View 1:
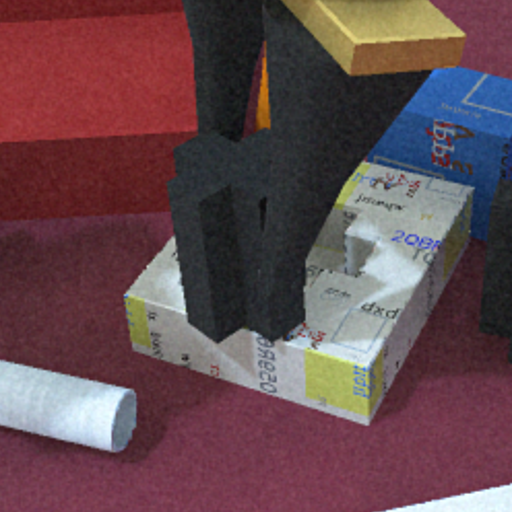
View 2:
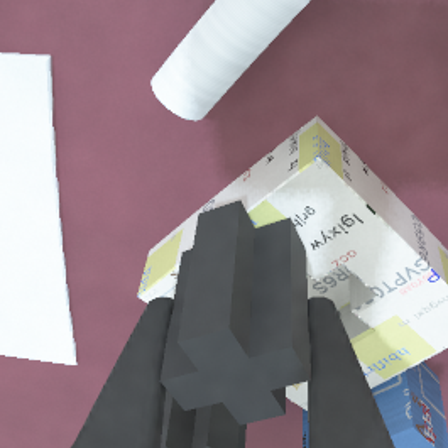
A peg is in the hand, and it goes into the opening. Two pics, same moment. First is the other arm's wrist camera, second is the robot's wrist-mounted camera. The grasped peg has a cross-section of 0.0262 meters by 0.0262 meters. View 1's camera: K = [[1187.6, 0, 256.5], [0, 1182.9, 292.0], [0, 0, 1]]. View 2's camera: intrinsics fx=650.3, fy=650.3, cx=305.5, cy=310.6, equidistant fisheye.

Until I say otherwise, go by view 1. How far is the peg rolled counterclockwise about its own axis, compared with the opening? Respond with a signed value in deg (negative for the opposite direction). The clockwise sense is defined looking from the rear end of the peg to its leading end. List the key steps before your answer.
Across its leading end, its midline runs from [202, 333] to [291, 275]
Matched to the opening, that would run from [220, 342] to [274, 268]
So it's rolled about 22° clockwise
So: -22

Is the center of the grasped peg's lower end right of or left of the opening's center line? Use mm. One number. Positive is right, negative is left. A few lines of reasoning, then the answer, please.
Leading end at [248, 303], opening at [306, 240]
Gap along the axis ≈ 1.2 mm
Pushed straight in, it lands at [248, 307]
Its miss has a component of 62.0 px left
Scale that way ≈ 4.43 px/mm
Offset = 62.0 / 4.43 = 14.0 mm
So: -14.0

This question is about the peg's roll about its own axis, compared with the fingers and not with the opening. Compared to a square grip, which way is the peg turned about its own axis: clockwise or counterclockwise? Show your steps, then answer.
Across its leading end, its midline runs from [202, 333] to [291, 275]
Square in the fingers, that would run from [192, 321] to [302, 286]
So it's rolled about 20° counterclockwise
So: counterclockwise

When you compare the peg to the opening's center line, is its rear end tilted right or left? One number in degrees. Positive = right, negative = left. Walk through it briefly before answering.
Leading end at [248, 303]
30 mm back along its center line: [236, 193]
If it were straight, that would be at [239, 194]
The difference has a component of 2.9 px left
At about 4.96 px/mm, that's 2.9 / 4.96 = 0.6 mm
Its rear end leans asin(0.6 / 30) = 1° that way, so its leading end points right
So: -1

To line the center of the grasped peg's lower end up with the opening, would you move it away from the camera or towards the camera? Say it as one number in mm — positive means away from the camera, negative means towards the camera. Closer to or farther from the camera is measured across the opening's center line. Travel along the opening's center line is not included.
22.1
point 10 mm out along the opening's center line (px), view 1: [305, 206]
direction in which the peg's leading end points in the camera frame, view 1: [0.07, 0.75, 0.65]
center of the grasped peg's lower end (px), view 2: [243, 250]
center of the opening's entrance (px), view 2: [313, 312]
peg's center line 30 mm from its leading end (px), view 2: [236, 351]
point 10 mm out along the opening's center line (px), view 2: [313, 342]
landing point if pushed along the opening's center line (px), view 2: [244, 247]

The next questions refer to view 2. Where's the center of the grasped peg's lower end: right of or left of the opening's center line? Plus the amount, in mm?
left, 16.9 mm

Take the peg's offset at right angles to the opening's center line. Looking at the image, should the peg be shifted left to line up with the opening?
No
